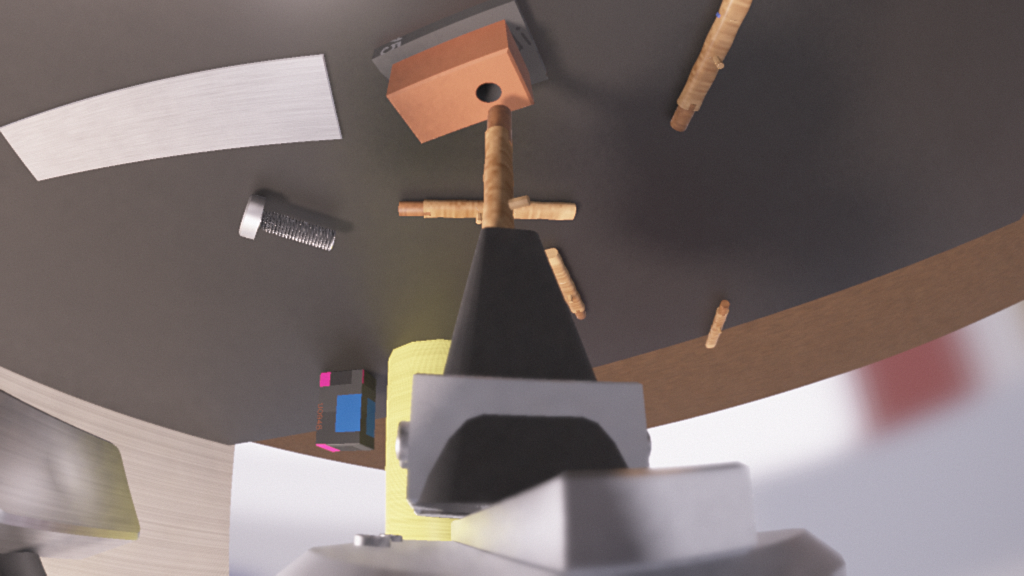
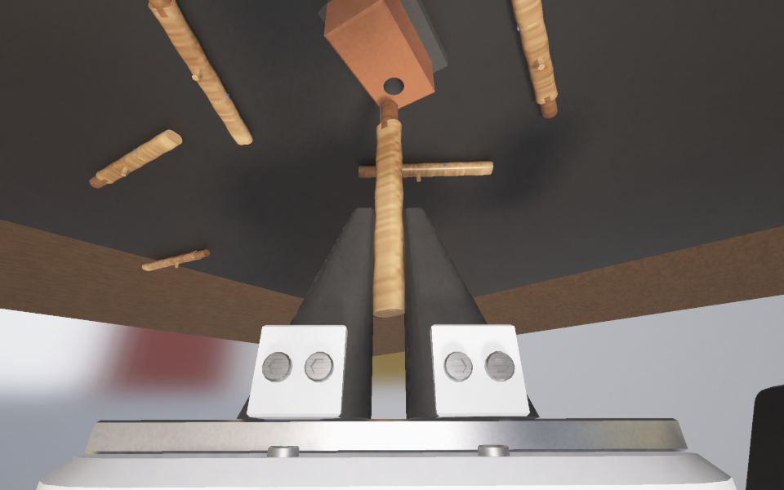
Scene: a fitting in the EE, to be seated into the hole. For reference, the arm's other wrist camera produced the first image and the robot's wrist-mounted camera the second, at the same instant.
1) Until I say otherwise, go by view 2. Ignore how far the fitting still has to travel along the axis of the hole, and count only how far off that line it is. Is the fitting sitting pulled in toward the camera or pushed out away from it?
Pushed out away from the camera, 3.0 mm.
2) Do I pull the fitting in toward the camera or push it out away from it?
Pull it in toward the camera, 3.0 mm.
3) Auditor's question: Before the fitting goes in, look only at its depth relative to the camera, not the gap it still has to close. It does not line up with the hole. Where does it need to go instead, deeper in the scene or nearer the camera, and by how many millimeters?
Nearer the camera, 3.0 mm
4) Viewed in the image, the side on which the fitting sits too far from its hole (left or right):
Left
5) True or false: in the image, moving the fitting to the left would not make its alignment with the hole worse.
False
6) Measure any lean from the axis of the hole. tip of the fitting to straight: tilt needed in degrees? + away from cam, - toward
-3°
